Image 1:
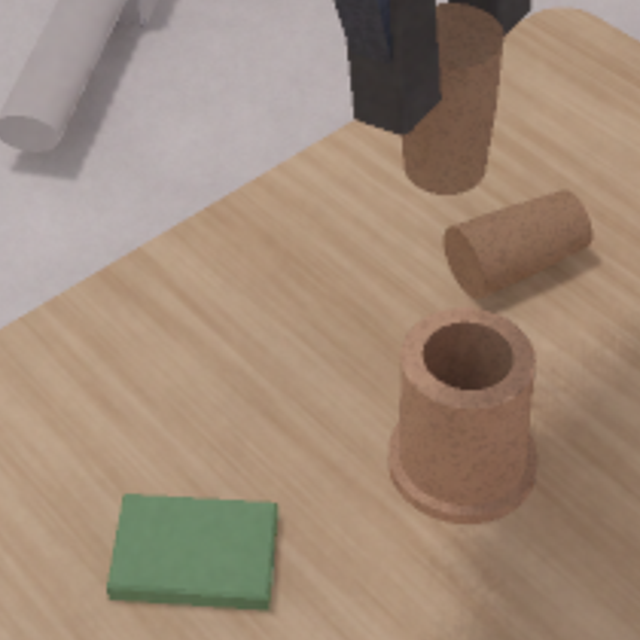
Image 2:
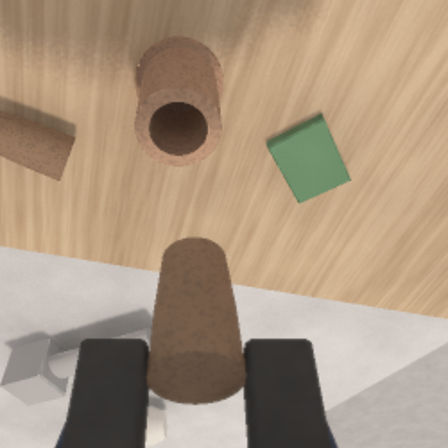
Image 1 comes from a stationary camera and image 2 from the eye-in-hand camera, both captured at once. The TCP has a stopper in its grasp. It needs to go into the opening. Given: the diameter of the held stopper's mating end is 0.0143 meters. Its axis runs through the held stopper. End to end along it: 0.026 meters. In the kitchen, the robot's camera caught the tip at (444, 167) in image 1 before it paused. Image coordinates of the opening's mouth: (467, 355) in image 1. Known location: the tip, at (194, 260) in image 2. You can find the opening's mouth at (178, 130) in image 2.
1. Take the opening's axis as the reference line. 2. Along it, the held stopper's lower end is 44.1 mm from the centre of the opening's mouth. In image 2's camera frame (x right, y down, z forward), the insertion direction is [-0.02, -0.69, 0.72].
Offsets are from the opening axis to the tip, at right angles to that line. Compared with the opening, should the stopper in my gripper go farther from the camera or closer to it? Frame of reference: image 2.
It should go closer to the camera.
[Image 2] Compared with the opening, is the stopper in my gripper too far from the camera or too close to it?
It's too far from the camera.
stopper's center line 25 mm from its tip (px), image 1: (449, 38)
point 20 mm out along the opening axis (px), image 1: (472, 273)
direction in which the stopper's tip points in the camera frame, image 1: [0.08, 0.75, 0.65]
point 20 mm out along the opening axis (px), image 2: (177, 173)
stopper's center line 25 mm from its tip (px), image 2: (196, 376)
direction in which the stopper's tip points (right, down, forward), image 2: [-0.02, -0.69, 0.72]
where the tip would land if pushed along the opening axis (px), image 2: (191, 143)
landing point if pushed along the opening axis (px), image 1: (437, 358)
